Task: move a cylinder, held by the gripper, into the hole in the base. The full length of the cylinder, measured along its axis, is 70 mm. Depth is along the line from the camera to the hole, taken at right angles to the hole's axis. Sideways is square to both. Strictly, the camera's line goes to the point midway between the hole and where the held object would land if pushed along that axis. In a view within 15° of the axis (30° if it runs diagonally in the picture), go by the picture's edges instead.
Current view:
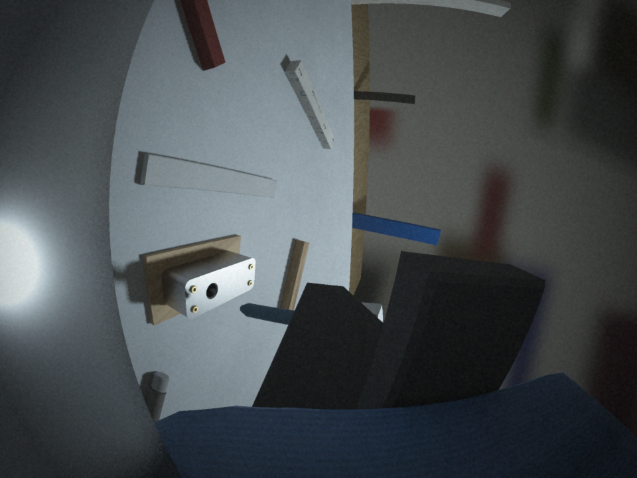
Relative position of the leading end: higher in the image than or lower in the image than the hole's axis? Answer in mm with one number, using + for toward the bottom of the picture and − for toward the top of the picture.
2.3
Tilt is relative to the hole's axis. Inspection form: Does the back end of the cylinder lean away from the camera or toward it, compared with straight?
The back end leans 5.8° toward the camera.
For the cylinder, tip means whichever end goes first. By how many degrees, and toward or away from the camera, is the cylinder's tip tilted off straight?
5.8 degrees, away from the camera.
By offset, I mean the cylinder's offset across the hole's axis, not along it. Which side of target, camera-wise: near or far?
Far.
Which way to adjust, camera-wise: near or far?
Near.
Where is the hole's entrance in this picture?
(212,291)
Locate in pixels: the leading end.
(241,308)
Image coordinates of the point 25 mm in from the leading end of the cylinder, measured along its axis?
(282,316)
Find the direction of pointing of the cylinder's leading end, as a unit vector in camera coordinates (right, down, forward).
[-0.93, -0.01, 0.37]
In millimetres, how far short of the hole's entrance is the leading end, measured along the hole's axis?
21.3 mm
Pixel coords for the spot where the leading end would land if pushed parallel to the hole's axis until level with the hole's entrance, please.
(213,295)
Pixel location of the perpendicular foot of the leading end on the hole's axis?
(241,303)
